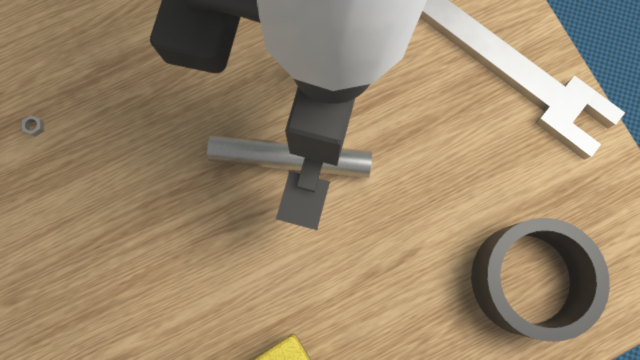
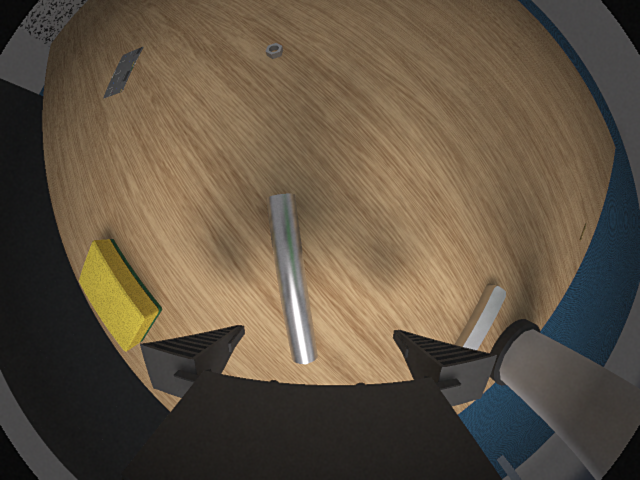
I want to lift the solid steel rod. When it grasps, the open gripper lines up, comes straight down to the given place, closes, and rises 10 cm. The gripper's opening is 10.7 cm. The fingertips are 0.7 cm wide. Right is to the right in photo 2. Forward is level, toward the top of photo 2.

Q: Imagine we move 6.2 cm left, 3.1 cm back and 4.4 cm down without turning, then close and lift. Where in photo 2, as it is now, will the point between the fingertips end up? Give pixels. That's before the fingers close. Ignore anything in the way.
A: (254, 340)

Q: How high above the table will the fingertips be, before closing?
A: 0.4 cm

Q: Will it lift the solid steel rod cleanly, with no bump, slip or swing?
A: No
